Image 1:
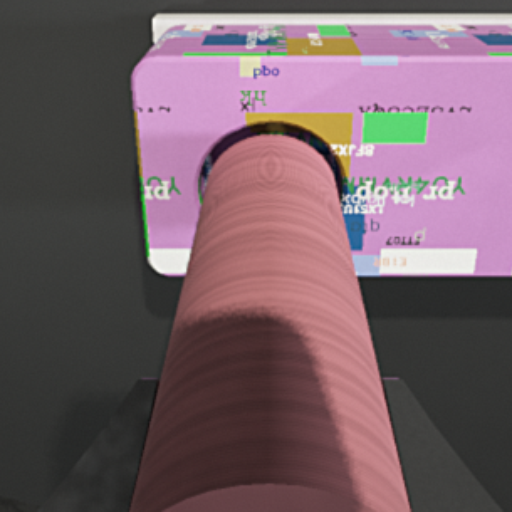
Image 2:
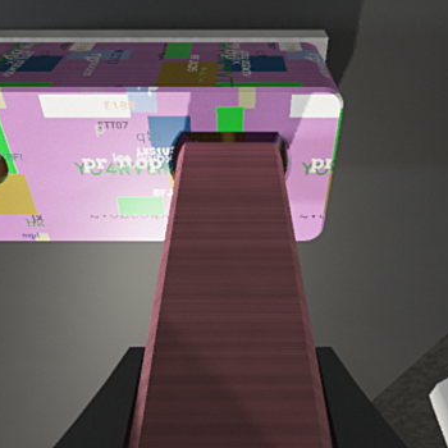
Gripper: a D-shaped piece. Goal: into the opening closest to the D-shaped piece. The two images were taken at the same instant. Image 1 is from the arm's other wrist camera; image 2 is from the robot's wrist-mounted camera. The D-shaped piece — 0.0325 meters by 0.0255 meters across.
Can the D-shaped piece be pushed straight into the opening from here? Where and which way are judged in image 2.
Yes. It's lined up and straight, so slide it straight in.

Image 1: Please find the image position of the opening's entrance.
(270, 191)

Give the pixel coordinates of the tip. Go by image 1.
(271, 194)

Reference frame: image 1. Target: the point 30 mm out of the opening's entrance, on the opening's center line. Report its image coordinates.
(270, 264)

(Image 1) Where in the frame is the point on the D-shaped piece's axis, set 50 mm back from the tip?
(270, 342)

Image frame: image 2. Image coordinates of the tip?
(229, 167)

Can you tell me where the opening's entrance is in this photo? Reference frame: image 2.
(230, 164)

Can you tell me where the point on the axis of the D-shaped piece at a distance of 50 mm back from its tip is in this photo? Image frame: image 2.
(230, 308)

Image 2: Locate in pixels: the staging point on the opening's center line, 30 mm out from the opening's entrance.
(229, 233)

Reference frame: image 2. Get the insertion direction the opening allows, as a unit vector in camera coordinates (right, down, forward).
[0.00, -0.55, 0.84]

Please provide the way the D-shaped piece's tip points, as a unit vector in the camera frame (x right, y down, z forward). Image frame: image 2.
[0.00, -0.55, 0.83]

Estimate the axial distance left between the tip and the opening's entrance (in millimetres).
1.5 mm

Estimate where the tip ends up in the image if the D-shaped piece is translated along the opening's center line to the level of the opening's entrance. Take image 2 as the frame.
(229, 164)

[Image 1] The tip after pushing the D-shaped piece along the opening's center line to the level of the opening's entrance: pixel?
(271, 191)

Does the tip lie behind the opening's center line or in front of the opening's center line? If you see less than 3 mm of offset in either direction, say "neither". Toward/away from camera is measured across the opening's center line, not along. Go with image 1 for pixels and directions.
neither
